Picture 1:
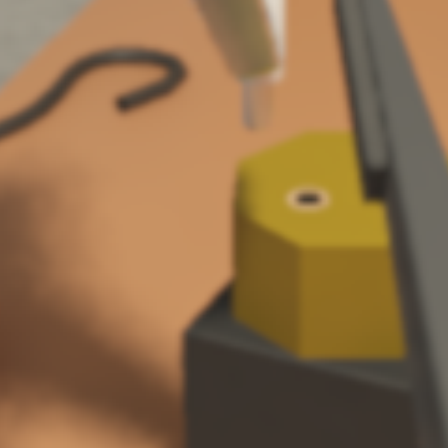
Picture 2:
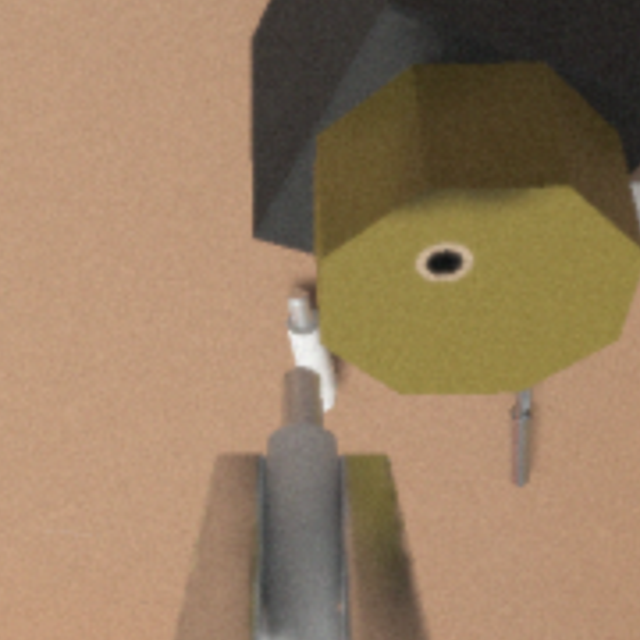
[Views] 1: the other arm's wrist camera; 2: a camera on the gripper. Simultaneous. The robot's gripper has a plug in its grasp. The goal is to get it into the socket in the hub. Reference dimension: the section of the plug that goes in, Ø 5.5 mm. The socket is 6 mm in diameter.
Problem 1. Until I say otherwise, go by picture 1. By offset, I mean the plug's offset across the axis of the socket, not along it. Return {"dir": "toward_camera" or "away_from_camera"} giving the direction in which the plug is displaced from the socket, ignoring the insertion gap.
{"dir": "toward_camera"}
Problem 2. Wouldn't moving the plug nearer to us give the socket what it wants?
No
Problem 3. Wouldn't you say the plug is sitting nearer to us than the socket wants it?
Yes
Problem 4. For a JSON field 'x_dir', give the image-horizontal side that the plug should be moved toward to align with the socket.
right
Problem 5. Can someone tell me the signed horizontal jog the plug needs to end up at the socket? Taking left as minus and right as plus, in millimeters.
+10 mm
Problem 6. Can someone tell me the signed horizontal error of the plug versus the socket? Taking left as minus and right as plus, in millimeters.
-10 mm
